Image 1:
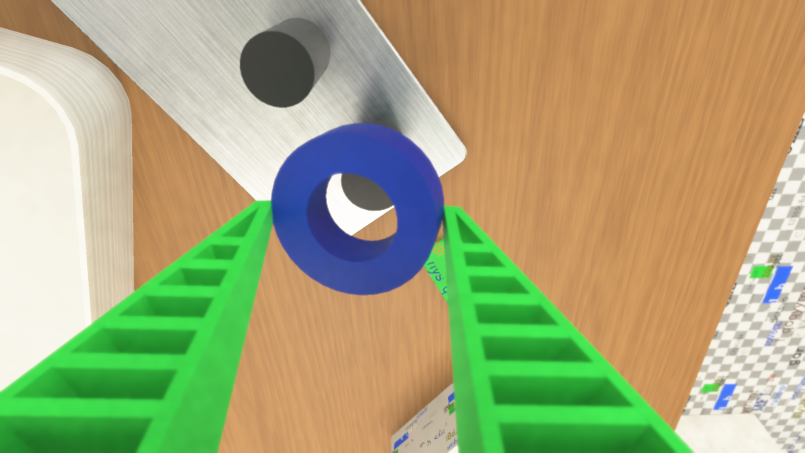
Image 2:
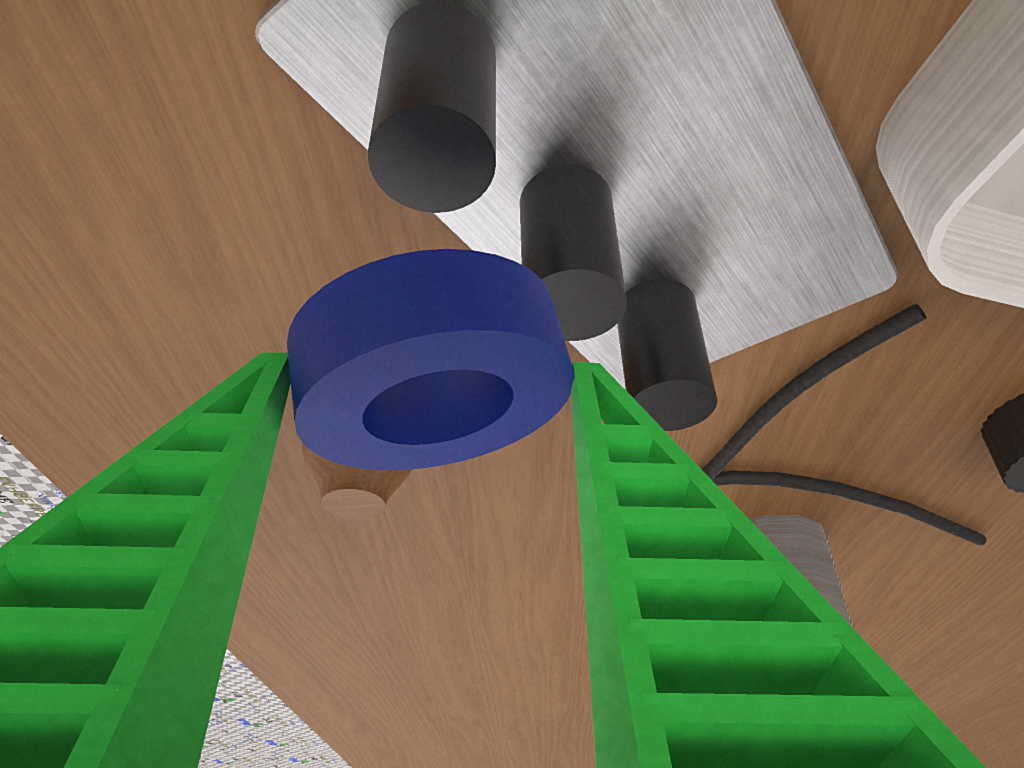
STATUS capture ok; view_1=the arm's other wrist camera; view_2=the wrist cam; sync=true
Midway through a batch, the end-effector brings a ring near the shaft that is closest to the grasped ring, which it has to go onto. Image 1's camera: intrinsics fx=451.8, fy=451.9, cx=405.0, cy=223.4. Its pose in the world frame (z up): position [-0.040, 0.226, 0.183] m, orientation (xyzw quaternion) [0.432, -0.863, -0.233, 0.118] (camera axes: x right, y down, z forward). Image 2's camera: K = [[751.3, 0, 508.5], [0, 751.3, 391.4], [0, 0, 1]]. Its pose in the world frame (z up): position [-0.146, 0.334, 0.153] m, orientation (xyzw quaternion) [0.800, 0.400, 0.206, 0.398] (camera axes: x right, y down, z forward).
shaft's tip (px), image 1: (373, 182)
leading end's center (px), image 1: (366, 201)
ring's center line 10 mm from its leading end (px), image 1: (356, 213)
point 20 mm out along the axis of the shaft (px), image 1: (369, 210)
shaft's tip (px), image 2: (432, 162)
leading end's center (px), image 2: (424, 335)
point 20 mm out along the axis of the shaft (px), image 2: (426, 238)
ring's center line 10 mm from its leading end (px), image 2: (434, 387)
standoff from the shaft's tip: 32.6 mm
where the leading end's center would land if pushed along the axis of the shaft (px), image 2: (433, 205)
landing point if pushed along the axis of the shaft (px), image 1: (373, 157)
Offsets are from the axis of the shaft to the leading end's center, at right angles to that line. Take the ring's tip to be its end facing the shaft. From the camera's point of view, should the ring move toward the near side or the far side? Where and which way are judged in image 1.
Toward the far side.
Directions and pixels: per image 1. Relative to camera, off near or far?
Near
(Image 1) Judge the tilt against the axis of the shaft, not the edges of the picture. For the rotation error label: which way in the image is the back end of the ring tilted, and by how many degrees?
Left, 13°
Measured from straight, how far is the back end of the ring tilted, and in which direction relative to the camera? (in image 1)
7°, toward the camera
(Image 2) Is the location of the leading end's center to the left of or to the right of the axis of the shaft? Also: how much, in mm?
0.9 mm right
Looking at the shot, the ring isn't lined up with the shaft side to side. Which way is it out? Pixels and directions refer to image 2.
Right
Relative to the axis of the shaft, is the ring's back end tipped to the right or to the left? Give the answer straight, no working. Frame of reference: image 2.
right
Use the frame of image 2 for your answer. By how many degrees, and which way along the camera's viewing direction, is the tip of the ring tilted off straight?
7° toward the camera
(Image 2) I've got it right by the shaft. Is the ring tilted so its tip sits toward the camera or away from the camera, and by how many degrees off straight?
Tip toward the camera, 7°
